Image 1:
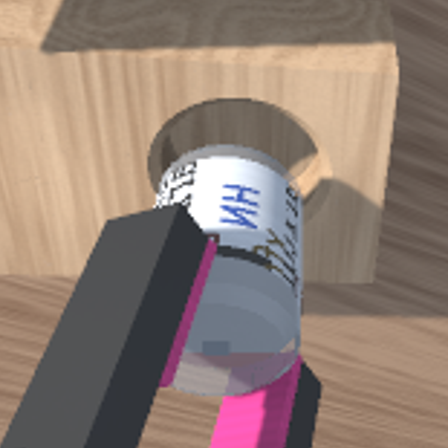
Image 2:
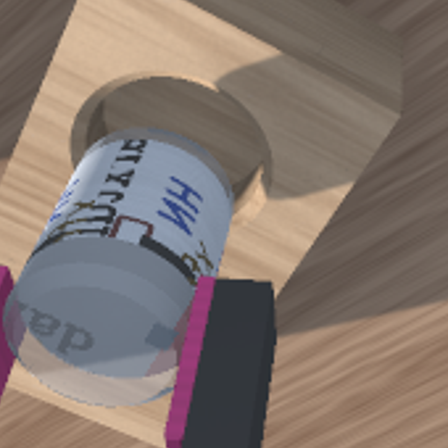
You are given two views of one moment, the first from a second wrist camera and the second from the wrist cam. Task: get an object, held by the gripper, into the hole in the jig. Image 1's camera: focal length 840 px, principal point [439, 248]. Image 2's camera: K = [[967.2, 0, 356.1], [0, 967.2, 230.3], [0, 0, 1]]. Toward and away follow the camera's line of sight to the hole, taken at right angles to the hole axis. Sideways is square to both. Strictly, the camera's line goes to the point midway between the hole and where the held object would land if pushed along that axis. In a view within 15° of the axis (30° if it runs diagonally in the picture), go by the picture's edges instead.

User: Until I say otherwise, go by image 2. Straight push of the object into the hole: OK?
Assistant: Yes. It's lined up and straight, so slide it straight in.
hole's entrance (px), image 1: [241, 174]
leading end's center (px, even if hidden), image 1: [232, 195]
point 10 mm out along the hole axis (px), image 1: [238, 209]
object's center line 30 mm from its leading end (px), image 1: [218, 319]
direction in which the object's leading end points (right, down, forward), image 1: [-0.11, -0.67, 0.73]
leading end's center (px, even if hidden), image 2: [157, 189]
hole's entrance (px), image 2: [171, 162]
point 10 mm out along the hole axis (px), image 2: [158, 197]
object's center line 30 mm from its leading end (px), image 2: [108, 314]
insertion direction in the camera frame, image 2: [0.05, -0.59, 0.81]
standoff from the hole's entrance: 7 mm
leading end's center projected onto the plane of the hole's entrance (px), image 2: [166, 166]
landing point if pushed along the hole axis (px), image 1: [235, 172]
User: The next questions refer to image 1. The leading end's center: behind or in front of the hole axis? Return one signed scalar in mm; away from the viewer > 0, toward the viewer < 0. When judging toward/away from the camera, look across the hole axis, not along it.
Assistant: 0
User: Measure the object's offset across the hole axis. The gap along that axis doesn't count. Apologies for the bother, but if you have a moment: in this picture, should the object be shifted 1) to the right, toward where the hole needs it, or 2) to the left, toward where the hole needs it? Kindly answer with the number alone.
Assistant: 1
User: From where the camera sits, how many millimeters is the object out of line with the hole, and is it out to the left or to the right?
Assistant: 1 mm, to the left
